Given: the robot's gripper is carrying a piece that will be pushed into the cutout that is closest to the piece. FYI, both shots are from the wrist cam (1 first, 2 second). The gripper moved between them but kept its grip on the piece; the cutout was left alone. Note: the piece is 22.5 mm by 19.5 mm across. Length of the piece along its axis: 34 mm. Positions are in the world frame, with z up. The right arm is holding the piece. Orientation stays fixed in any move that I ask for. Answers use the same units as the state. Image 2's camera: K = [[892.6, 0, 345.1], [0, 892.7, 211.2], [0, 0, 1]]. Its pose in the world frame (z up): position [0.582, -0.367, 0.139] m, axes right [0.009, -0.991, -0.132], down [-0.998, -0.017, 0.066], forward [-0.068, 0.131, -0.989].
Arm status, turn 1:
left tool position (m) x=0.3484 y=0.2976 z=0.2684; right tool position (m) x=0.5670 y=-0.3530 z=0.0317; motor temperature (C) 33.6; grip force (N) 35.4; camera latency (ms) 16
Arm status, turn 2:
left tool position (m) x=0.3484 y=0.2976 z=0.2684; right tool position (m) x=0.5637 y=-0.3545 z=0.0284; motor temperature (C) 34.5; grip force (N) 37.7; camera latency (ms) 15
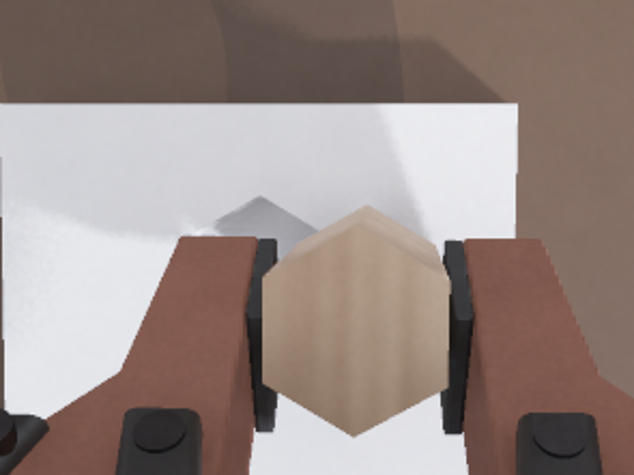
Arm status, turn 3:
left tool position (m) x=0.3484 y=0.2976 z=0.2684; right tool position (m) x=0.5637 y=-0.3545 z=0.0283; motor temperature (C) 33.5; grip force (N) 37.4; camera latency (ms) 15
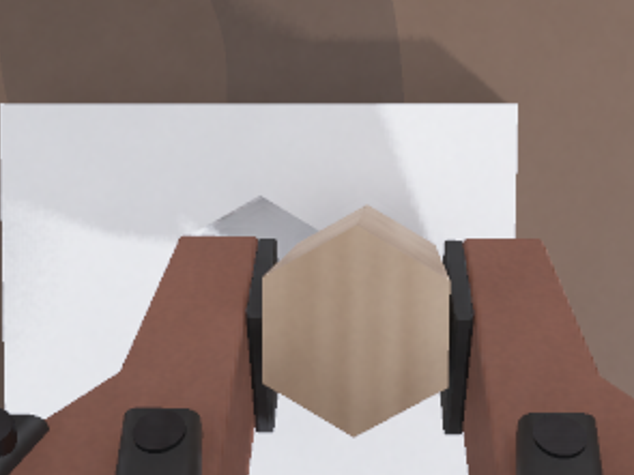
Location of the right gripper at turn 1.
x=0.5670 y=-0.3530 z=0.0317
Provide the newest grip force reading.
37.4 N
